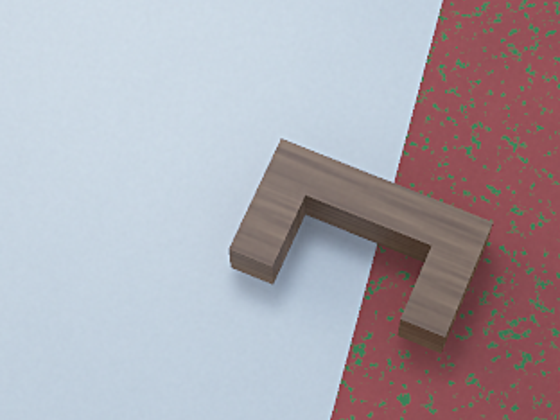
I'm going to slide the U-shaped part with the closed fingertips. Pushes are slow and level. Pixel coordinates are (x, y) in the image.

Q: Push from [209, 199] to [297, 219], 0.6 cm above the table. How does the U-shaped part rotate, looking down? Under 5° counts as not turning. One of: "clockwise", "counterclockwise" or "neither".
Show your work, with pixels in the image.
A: In the image, it goes mostly right.
The center of mass is at [366, 232]. Projected to the push's height, it's at [365, 237].
The push's line passes through the center of mass.
Pushing right, through the center of mass, slides it with almost no turn.
Answer: neither
